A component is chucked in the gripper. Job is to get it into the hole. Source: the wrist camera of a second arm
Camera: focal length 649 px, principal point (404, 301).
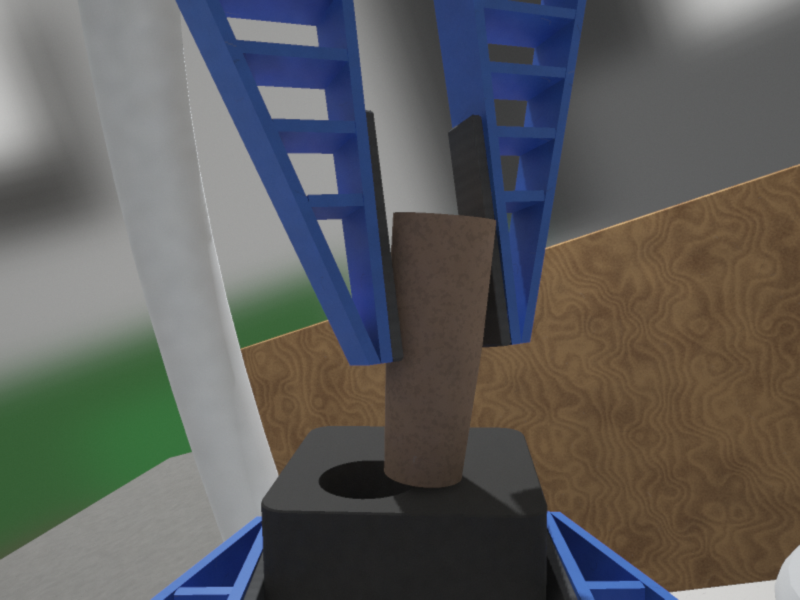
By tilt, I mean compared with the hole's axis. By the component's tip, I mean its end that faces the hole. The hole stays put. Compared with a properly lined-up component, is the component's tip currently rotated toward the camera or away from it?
The tip is rotated 2° toward the camera.
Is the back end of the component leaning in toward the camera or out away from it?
away
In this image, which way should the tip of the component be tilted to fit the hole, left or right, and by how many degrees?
Right, 5 degrees
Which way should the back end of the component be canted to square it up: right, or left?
It should be canted left.
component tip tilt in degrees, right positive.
-5
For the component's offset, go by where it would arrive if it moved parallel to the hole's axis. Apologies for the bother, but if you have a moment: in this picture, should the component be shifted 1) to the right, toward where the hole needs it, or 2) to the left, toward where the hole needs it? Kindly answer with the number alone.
2
